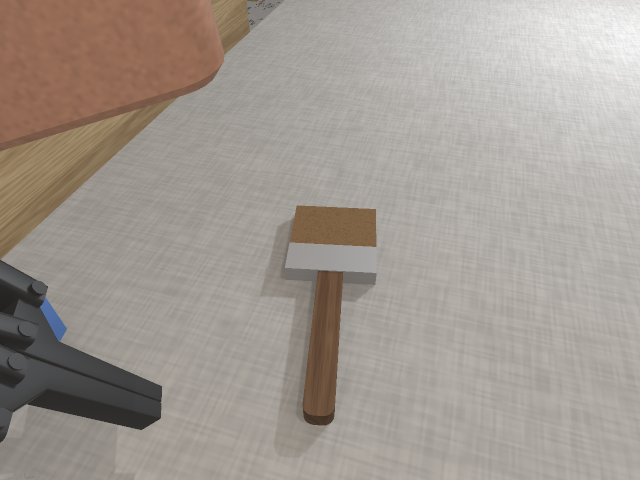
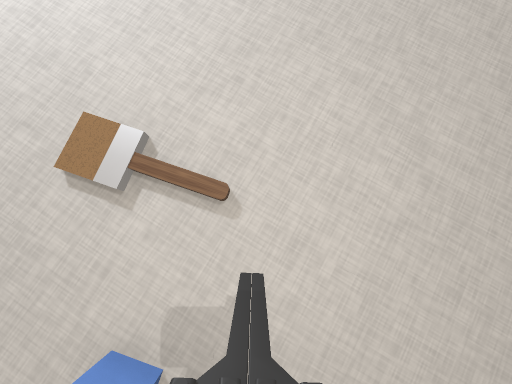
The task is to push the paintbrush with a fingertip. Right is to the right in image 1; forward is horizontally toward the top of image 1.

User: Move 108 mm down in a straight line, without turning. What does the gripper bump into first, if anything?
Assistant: The table
